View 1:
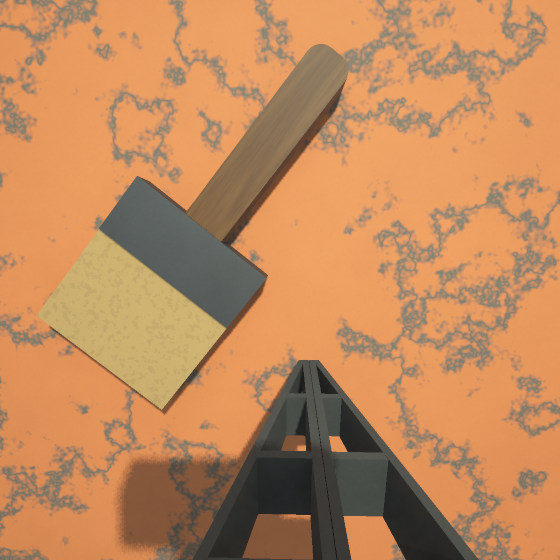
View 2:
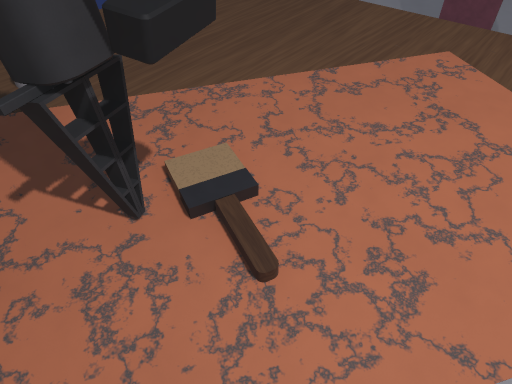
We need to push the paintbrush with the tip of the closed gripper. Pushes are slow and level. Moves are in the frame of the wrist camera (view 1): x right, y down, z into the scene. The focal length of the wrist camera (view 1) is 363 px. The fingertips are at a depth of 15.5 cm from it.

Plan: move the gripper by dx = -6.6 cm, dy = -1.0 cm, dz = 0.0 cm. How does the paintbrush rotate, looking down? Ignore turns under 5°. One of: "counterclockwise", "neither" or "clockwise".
clockwise
